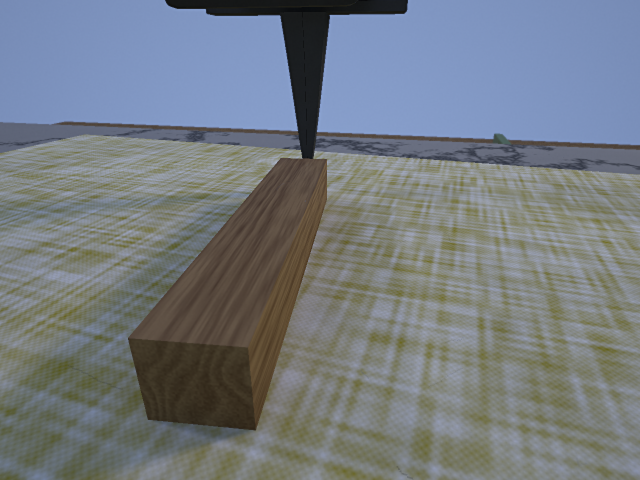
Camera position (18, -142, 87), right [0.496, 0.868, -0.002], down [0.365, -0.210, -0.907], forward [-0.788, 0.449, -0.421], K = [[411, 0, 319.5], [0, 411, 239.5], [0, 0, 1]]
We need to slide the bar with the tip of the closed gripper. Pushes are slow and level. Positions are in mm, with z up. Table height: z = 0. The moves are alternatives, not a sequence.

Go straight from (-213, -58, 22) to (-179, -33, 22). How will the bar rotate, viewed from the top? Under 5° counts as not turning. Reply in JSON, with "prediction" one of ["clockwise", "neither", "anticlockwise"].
{"prediction": "clockwise"}

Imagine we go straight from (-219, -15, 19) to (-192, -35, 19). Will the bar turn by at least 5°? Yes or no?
No
